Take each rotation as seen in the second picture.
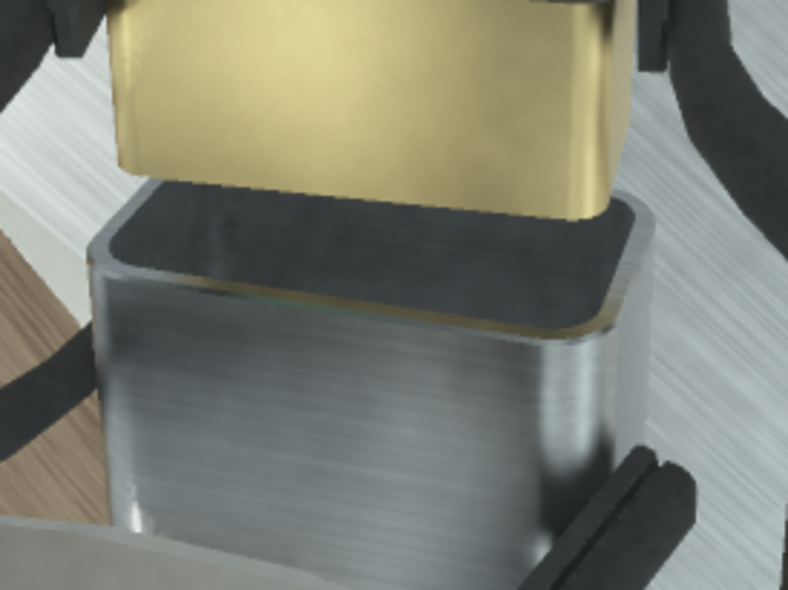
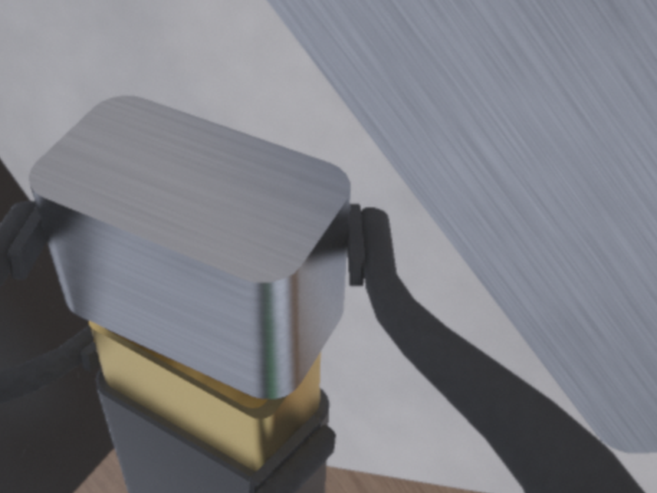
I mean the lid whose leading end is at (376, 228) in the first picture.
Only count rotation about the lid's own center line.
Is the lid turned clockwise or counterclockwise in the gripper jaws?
Clockwise
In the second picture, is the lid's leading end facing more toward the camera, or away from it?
Away
